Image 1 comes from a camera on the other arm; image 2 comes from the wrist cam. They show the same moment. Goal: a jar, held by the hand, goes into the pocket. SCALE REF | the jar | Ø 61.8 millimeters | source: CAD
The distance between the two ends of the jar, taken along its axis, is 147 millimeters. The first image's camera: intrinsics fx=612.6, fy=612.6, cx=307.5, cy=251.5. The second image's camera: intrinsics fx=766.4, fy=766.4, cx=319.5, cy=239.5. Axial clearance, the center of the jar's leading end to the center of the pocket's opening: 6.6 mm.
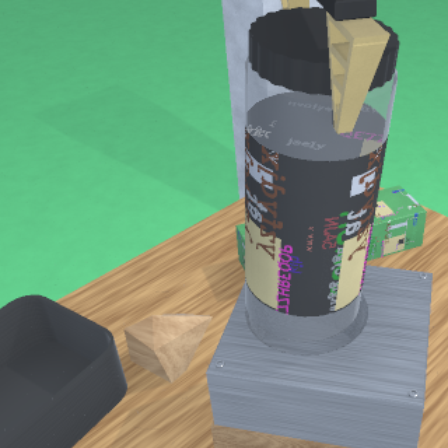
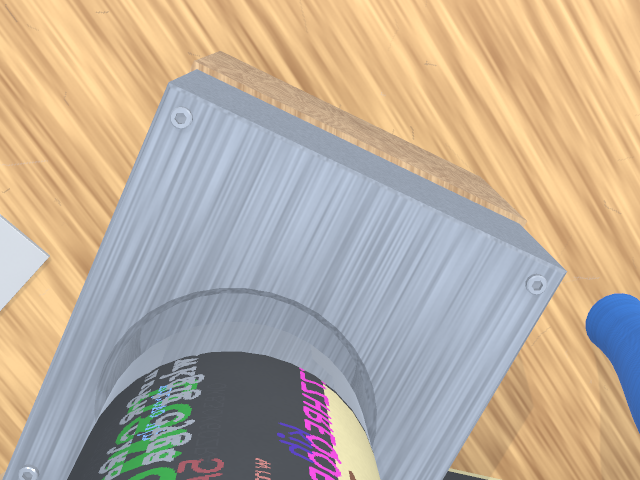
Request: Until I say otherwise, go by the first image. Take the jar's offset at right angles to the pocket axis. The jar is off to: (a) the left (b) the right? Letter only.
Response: a
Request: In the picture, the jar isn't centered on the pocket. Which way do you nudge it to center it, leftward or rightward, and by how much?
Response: Rightward, 2.5 mm
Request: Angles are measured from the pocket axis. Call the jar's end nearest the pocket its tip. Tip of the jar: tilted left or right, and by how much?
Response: Left by 4°
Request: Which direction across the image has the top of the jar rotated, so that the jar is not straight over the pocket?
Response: Right
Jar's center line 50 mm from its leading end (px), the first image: [308, 228]
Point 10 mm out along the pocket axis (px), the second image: [232, 442]
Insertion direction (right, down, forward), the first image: [0.01, 0.79, 0.62]
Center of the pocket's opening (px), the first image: [306, 309]
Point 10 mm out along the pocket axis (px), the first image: [306, 295]
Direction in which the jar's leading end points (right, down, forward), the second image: [-0.06, -0.22, 0.97]
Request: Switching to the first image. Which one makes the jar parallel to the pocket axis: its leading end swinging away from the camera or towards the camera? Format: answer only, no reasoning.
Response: Towards
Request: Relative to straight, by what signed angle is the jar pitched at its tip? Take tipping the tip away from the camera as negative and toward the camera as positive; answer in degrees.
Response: -2°
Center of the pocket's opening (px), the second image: [236, 420]
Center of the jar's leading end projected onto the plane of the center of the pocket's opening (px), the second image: [236, 430]
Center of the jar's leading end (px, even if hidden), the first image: [302, 301]
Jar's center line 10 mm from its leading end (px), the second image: [231, 466]
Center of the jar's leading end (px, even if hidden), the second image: [233, 445]
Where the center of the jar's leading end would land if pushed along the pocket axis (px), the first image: [302, 310]
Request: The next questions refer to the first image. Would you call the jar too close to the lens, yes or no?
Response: Yes
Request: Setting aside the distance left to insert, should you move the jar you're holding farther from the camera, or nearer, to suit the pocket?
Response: Farther
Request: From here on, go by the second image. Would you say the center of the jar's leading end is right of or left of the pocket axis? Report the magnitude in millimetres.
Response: Right, 0.5 mm
